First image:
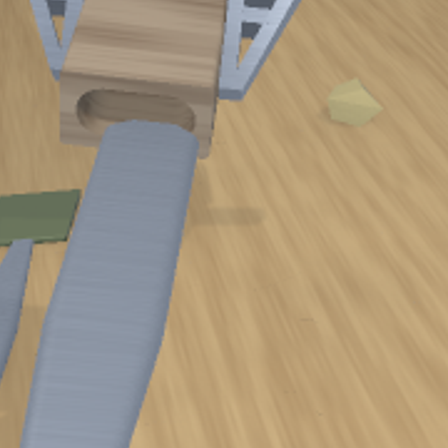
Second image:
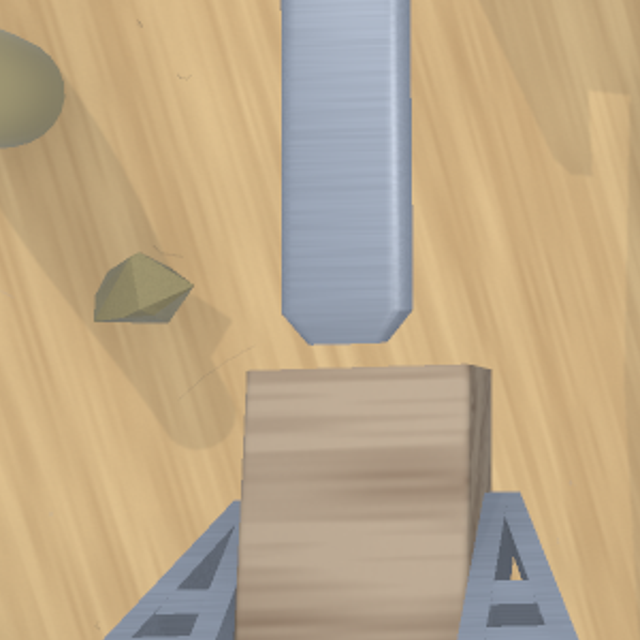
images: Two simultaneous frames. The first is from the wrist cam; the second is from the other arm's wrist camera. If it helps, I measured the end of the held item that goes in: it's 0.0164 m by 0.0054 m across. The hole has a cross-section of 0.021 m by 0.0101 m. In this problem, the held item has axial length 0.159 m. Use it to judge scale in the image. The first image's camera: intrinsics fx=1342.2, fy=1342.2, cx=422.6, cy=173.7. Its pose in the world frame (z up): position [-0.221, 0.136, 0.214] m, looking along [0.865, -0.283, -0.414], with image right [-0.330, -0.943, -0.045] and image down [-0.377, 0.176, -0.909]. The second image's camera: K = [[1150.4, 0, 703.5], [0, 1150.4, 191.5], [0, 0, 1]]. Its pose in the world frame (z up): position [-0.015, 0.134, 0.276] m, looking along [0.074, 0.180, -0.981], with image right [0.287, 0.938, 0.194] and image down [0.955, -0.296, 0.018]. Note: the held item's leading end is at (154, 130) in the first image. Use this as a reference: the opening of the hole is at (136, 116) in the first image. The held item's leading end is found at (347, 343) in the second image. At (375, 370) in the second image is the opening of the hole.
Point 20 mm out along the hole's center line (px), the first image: (119, 184)
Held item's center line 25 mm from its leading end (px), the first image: (135, 203)
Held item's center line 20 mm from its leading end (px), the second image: (347, 185)
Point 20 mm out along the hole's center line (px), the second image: (379, 213)
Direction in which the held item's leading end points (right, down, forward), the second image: [0.03, 1.00, -0.08]
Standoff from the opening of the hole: 3.5 mm
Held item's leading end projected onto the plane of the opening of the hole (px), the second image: (347, 371)
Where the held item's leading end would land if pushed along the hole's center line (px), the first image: (156, 118)

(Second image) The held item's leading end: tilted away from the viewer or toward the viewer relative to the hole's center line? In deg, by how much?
6.8° away

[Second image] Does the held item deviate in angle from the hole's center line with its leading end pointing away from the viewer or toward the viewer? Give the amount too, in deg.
6.8° away

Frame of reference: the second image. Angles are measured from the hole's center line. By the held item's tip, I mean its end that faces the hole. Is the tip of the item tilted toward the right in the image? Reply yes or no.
yes
